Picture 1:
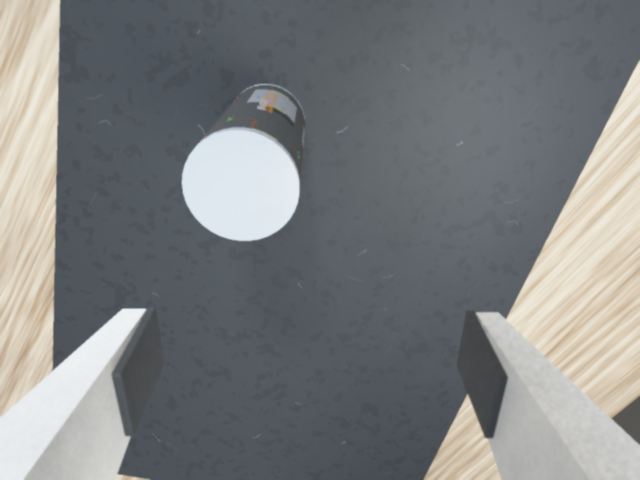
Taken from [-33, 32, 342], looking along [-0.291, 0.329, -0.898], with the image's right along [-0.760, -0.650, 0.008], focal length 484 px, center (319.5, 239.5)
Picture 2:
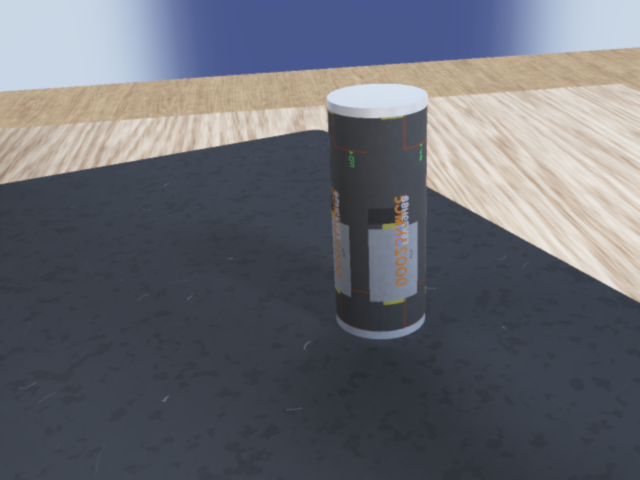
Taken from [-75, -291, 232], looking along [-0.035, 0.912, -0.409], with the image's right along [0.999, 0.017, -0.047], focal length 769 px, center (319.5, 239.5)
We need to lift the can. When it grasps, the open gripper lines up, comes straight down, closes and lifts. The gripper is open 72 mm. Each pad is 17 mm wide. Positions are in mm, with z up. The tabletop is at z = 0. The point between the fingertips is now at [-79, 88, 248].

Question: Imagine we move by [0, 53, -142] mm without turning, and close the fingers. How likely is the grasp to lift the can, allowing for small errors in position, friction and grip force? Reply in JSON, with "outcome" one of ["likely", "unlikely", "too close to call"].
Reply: {"outcome": "unlikely"}
